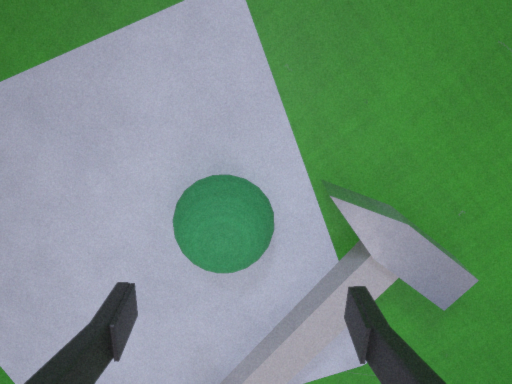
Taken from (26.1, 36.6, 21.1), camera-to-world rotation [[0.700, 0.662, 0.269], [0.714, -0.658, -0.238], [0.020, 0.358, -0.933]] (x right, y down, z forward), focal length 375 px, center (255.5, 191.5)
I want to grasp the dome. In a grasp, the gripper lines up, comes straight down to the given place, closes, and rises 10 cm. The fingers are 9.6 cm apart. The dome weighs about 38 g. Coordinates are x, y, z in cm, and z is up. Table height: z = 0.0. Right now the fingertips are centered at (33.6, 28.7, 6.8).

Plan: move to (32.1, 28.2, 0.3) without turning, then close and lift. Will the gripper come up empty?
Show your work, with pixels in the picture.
Open fingertips: (141, 222) and (297, 225)
Their height above the table: 0.3 cm
Way in: clear.
The fingers overlap it by 2.8 cm from their tips.
Width at the pads: 6.1 cm
Once gripped, the pads press on it about 5° from head-on.
Weight: about 38 g
Center of mass: (223, 230), 0.0 cm horizontally from the middle of where it's gripped
The pads can hold that.
Answer: No.
